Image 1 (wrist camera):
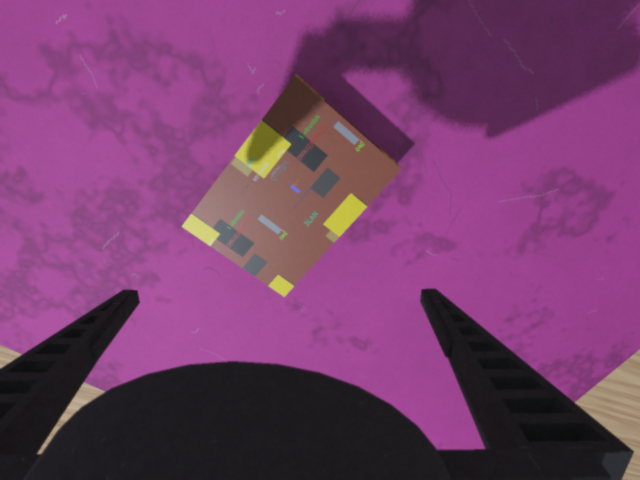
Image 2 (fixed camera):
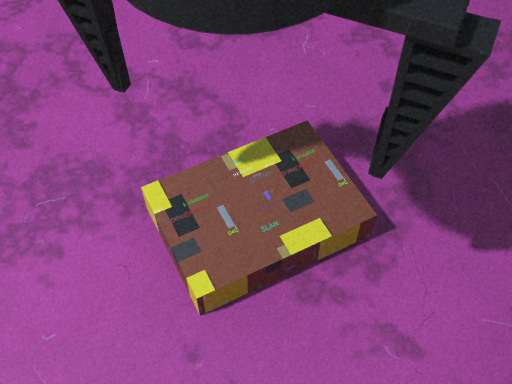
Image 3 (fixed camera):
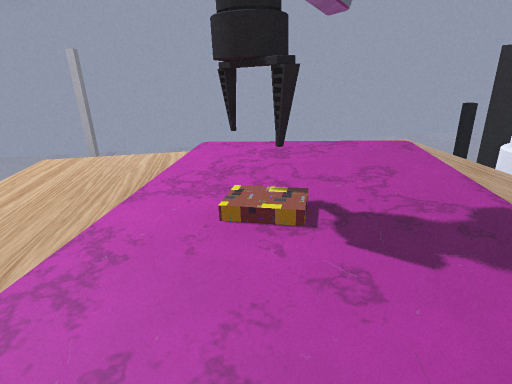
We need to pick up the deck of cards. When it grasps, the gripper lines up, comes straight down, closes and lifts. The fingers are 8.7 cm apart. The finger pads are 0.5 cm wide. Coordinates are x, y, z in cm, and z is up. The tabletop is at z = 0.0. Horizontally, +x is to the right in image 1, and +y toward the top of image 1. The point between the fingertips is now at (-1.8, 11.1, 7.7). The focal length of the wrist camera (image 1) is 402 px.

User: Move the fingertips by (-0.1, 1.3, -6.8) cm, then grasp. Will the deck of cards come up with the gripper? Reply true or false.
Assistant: true

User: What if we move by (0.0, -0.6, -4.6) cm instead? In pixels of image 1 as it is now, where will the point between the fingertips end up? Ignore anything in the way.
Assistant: (289, 248)

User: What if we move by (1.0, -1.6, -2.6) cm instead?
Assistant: (312, 296)

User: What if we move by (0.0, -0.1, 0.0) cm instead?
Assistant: (280, 298)

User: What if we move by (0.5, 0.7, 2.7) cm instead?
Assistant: (293, 330)

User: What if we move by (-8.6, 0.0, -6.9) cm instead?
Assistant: (105, 218)

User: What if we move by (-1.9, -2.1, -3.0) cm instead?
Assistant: (241, 300)

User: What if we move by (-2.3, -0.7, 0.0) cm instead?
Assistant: (207, 314)
